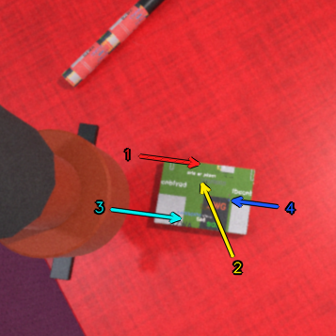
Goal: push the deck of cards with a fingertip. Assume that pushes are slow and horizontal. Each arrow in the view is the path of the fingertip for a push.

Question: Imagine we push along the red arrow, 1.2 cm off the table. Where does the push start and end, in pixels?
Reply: From [140, 156] to [197, 163]

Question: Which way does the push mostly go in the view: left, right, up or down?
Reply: right

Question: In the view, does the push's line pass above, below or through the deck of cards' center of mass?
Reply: Above it

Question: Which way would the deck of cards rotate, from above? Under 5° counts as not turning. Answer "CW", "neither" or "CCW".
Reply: CW
